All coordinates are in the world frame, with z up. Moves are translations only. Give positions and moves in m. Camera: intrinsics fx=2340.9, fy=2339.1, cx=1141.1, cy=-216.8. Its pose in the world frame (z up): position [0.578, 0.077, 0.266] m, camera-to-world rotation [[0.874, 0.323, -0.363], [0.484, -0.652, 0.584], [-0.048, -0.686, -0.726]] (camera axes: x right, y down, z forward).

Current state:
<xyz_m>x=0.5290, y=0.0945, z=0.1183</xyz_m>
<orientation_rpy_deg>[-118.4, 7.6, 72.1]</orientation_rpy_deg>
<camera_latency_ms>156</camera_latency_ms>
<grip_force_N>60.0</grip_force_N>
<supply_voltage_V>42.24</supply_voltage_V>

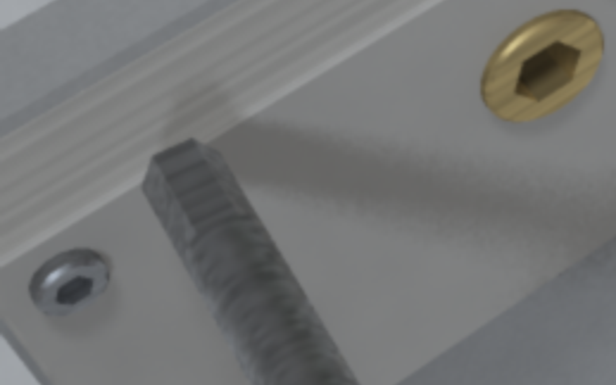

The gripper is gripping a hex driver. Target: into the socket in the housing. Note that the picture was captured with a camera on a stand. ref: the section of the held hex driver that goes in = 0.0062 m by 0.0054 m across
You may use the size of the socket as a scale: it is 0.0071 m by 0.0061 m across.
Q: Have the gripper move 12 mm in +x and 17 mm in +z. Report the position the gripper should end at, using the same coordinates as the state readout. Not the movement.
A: x=0.5410, y=0.0945, z=0.1353
